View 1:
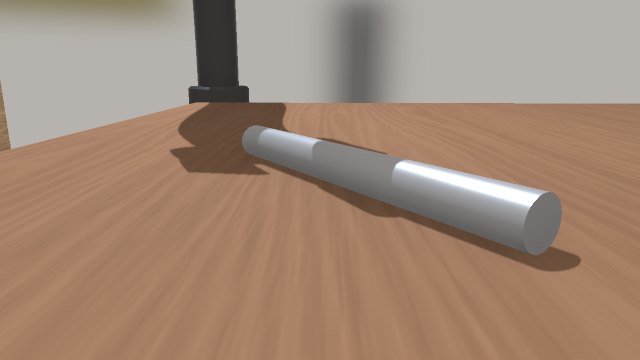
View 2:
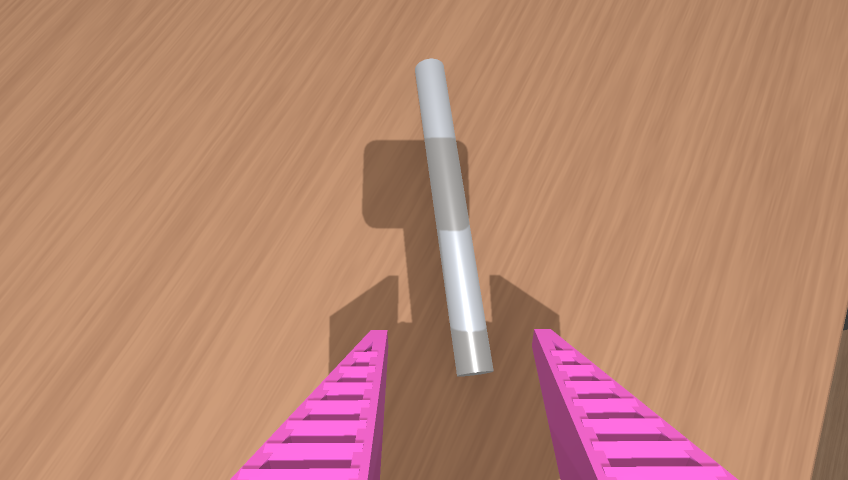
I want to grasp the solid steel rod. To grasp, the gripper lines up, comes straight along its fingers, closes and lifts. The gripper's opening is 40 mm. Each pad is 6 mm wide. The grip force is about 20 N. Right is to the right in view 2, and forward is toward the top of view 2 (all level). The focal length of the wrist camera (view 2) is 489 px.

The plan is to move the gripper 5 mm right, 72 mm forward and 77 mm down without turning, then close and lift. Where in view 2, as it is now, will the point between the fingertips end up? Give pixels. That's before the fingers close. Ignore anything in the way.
[456, 210]

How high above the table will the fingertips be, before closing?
15 mm

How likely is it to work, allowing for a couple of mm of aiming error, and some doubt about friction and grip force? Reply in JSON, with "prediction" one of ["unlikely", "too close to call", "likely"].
{"prediction": "too close to call"}
